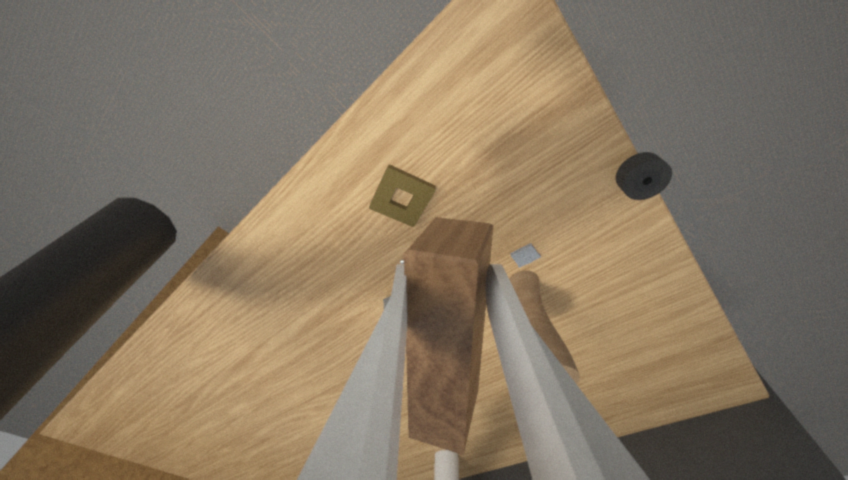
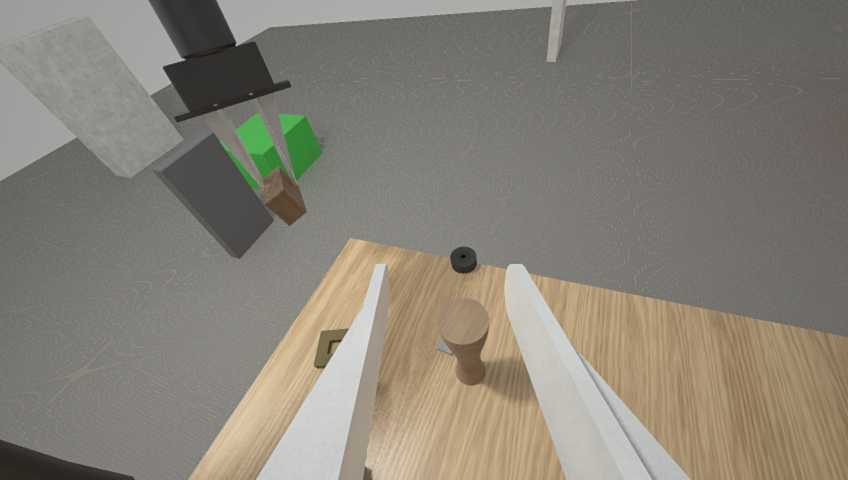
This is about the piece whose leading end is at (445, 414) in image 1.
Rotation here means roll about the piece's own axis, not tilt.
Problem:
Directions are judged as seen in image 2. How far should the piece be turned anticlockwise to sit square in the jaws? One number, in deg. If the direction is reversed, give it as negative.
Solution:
-18

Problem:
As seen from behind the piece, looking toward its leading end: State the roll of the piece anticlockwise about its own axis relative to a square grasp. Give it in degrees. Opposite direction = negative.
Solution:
-18
